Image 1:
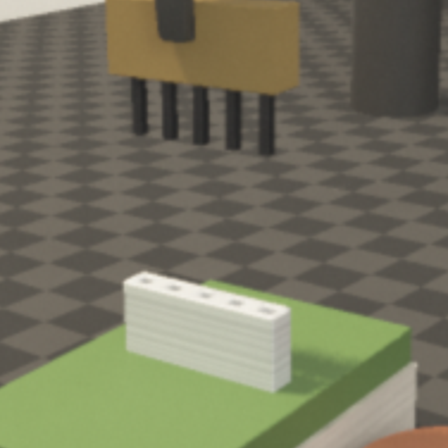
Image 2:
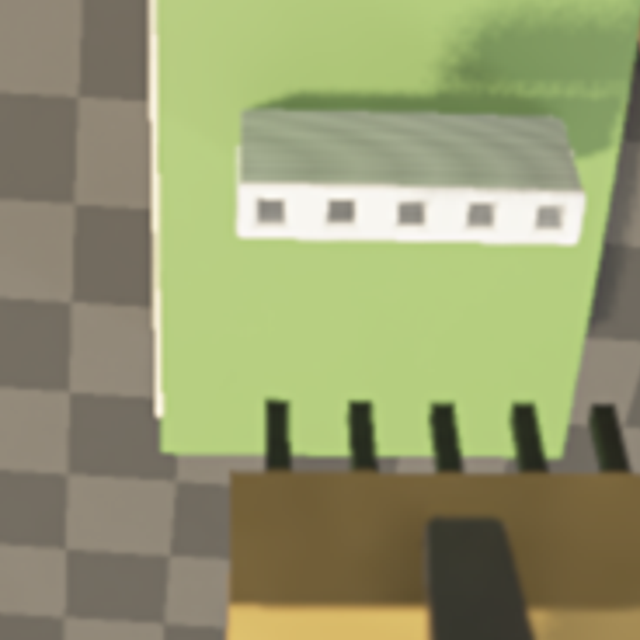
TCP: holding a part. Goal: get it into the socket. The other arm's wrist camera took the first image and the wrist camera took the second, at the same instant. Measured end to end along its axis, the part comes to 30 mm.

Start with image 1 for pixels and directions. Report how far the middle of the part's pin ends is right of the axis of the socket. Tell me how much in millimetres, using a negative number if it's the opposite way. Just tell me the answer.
0.0
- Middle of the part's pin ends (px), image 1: (201, 144)
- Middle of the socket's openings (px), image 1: (204, 293)
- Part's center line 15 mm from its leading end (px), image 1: (200, 72)
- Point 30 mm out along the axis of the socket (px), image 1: (202, 158)
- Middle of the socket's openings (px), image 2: (412, 215)
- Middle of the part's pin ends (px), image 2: (441, 410)
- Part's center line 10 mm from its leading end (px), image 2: (450, 481)
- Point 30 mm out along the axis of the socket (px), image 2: (437, 388)
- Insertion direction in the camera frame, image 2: [0.00, -0.64, 0.77]
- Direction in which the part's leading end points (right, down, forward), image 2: [0.00, -0.64, 0.77]
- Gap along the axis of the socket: 33.1 mm
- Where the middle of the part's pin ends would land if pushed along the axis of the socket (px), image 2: (413, 216)
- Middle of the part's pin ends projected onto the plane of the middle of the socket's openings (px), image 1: (204, 294)
